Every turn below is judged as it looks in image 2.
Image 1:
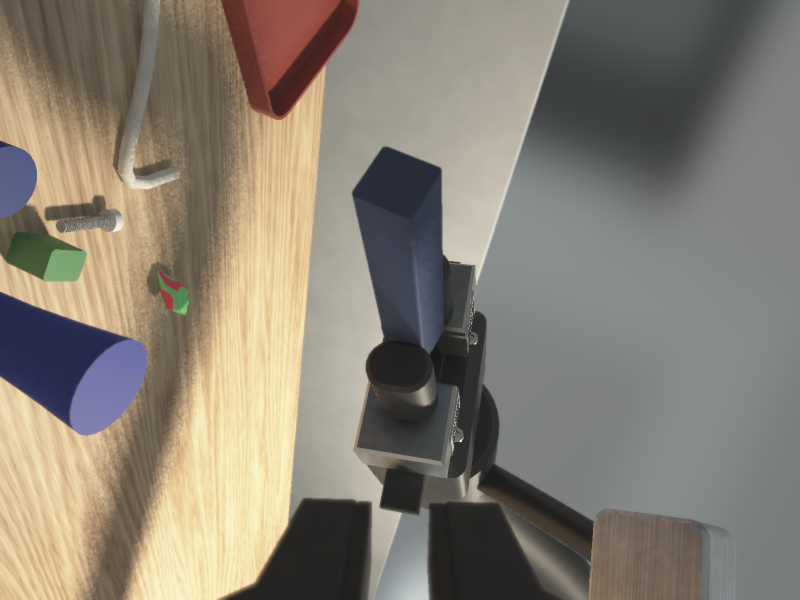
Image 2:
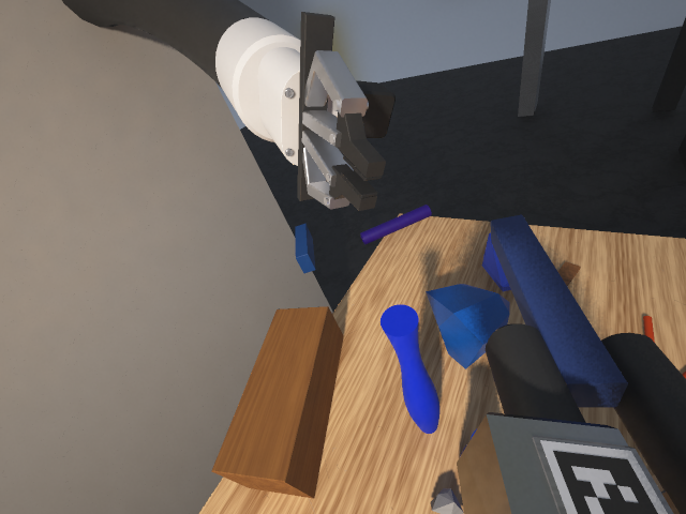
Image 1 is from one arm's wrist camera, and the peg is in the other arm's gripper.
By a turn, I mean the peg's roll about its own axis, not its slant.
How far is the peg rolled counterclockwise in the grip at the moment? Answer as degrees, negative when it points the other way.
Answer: 18
